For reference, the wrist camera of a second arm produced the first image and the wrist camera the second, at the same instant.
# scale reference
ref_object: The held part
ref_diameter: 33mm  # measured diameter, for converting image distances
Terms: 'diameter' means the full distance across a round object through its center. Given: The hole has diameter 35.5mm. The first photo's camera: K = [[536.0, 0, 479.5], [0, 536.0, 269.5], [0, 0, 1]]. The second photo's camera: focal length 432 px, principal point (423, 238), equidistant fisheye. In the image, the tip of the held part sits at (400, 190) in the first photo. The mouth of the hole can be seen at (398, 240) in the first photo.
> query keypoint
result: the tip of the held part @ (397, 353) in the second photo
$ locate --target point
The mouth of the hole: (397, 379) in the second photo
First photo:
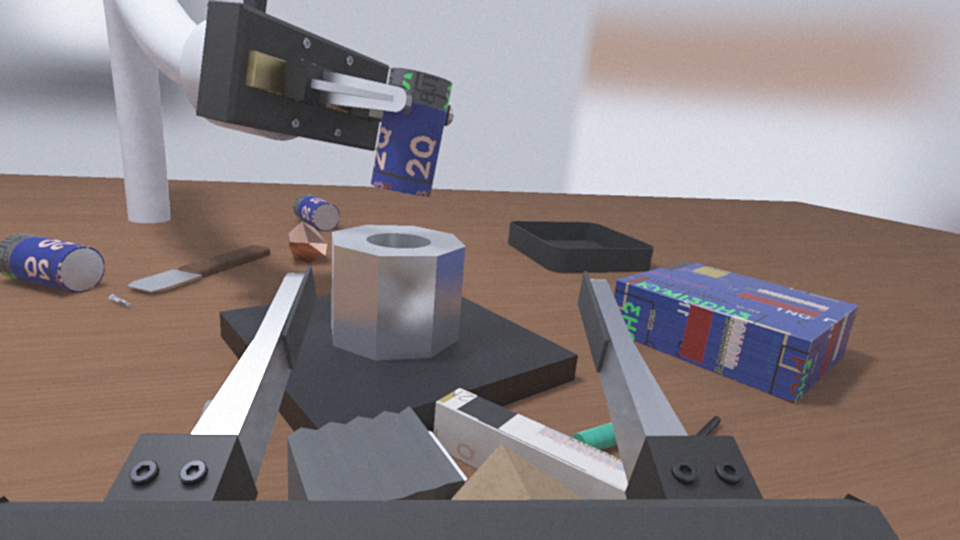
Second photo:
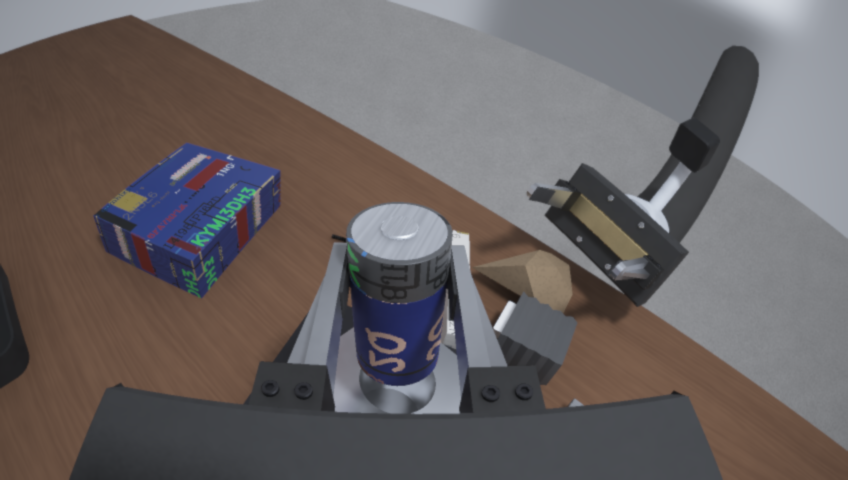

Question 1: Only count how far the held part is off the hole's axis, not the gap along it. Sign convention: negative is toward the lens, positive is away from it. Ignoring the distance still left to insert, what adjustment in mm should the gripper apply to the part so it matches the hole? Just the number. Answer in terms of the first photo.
-5.2
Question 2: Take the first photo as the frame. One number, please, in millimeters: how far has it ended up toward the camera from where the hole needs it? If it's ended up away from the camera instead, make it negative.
-5.2 mm
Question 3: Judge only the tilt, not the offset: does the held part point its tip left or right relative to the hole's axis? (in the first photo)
left
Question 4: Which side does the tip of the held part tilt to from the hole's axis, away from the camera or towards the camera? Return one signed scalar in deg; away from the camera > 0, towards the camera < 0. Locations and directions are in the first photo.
-4
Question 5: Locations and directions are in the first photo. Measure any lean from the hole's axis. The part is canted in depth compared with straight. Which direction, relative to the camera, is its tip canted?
Toward the camera
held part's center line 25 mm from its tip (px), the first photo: (409, 144)
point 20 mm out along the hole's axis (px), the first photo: (400, 204)
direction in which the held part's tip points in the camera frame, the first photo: [-0.21, 0.96, 0.19]
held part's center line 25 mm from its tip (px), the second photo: (398, 310)
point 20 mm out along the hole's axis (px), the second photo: (404, 356)
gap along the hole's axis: 26.8 mm
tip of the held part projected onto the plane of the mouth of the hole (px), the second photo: (388, 385)
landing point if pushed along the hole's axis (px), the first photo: (398, 238)
